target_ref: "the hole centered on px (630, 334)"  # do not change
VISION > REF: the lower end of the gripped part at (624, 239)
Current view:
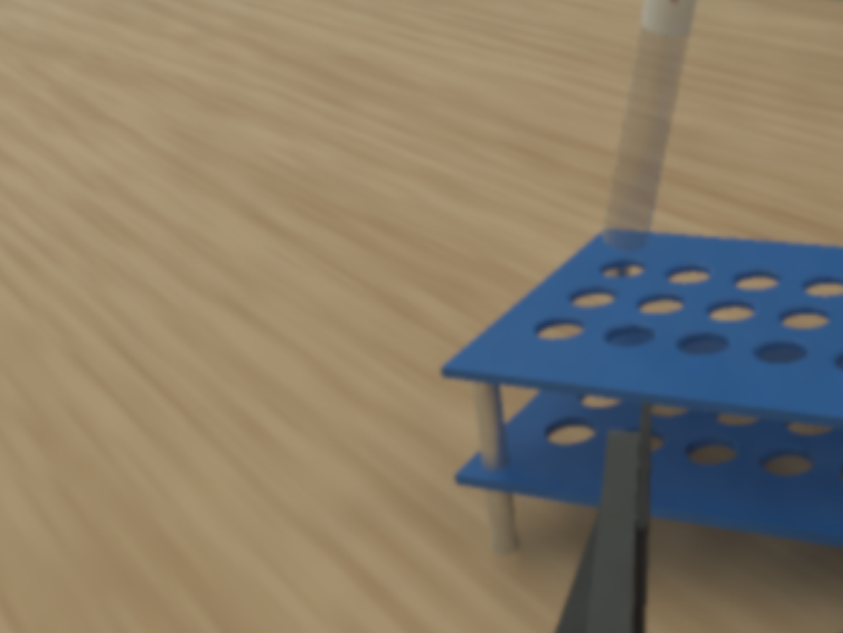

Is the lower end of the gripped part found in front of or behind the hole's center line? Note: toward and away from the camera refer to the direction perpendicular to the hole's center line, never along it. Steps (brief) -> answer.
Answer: Leading end at (624, 239), hole at (630, 334)
Gap along the axis ≈ 15.6 mm
Pushed straight in, it lands at (631, 317)
Its miss has a component of 16.8 px away from the viewer
Scale that way ≈ 2.28 px/mm
Offset = 16.8 / 2.28 = 7.4 mm
Final answer: behind
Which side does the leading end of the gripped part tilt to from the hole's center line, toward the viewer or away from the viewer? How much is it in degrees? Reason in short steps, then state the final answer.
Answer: If it were straight, the gripped part would be seen about 69° from end-on
It's seen about 59° from end-on
Its tail end leans 69 - 59 = 10° toward the viewer, so its leading end points away from the viewer
Final answer: away, 10°
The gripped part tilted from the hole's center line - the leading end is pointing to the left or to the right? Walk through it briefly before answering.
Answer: Leading end at (624, 239)
30 mm back along its center line: (652, 95)
If it were straight, that would be at (609, 84)
The difference has a component of 41.0 px to the right
At about 5.6 px/mm, that's 41.0 / 5.6 = 7.3 mm
Its tail end leans asin(7.3 / 30) = 14° that way, so its leading end points to the left
Final answer: left
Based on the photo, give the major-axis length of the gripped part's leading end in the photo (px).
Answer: 42 px
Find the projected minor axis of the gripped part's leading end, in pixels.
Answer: 21 px
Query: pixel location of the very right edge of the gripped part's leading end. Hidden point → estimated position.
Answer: (644, 242)
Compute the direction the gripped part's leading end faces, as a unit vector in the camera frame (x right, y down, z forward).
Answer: [-0.19, 0.90, 0.40]
